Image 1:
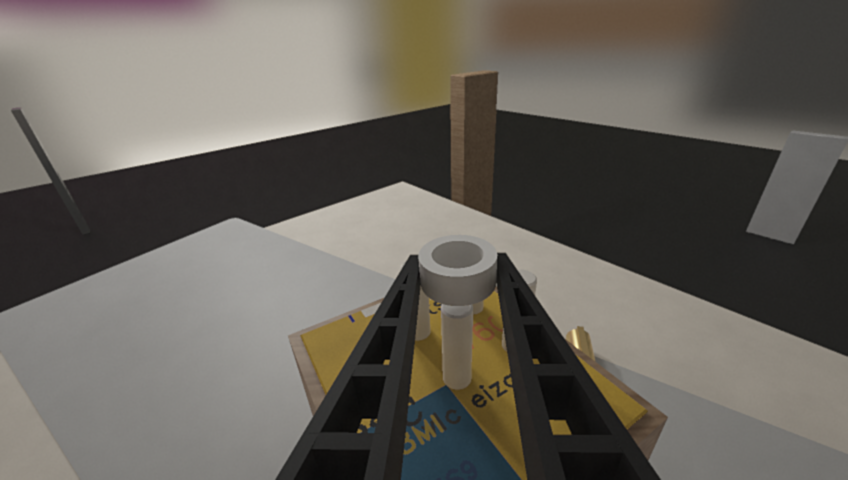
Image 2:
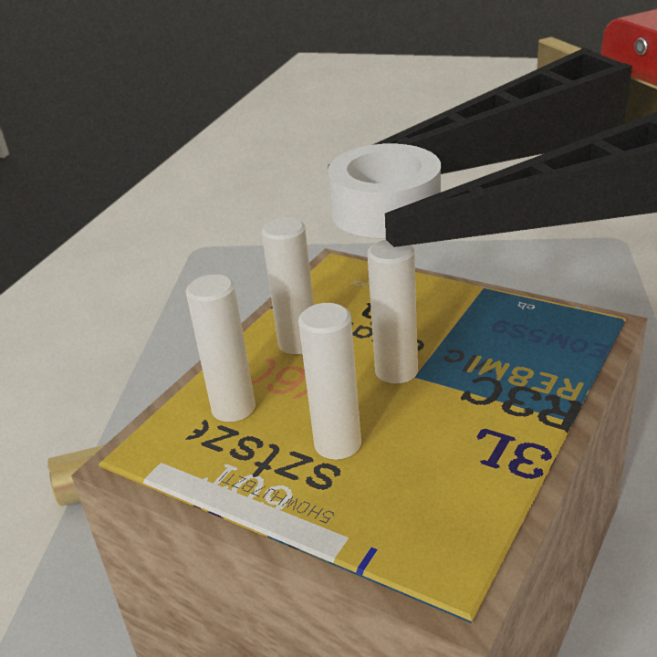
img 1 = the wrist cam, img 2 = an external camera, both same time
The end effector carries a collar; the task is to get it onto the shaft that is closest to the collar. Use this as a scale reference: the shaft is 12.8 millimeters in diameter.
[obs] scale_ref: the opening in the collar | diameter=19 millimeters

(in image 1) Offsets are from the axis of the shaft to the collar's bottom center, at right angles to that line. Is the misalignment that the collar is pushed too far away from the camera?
Yes
